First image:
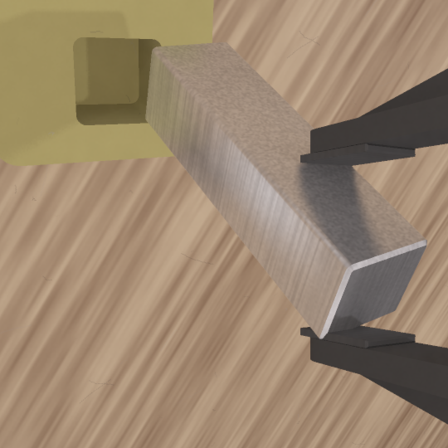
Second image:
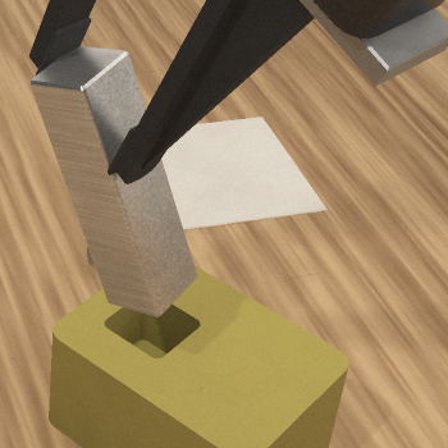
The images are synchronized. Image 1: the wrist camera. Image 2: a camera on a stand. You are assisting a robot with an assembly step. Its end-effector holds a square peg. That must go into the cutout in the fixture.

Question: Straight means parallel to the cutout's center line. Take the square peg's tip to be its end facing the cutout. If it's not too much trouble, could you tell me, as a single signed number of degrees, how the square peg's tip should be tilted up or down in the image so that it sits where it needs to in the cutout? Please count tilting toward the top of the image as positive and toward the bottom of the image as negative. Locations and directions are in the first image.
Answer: -19°

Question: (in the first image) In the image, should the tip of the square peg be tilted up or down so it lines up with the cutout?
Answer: down

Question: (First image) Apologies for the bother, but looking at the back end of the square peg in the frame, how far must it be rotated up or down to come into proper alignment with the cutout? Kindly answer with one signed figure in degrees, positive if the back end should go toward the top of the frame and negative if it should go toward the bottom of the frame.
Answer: +19°

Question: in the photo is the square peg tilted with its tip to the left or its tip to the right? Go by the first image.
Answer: left

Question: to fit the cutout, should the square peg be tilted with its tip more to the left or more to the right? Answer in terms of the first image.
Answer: right

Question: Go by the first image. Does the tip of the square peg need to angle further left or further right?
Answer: Further right

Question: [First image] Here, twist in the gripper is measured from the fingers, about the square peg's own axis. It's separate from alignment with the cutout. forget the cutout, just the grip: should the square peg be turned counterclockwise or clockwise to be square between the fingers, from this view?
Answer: clockwise

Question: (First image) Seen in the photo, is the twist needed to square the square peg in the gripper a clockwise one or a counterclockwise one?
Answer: It's a clockwise twist.

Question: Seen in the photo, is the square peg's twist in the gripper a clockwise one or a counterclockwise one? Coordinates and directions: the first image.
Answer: It's a counterclockwise twist.

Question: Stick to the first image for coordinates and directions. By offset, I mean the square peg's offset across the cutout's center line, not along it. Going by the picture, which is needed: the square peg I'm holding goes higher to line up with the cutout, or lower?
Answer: lower

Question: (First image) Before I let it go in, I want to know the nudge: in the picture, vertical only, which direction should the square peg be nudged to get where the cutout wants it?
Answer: Down

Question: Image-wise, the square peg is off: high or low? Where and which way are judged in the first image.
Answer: High

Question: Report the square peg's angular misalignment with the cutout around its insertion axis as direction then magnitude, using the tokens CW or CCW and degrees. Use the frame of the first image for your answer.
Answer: CCW 2

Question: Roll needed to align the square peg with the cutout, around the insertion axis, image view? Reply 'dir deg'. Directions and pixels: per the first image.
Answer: cw 2

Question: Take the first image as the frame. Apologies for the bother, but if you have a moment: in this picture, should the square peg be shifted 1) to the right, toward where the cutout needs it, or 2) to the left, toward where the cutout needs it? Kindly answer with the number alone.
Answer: 2

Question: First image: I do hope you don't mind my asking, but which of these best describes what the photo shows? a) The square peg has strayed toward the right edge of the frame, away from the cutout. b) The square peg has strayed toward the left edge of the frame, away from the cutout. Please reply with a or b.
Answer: a

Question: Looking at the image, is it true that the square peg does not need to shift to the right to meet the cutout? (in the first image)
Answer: Yes
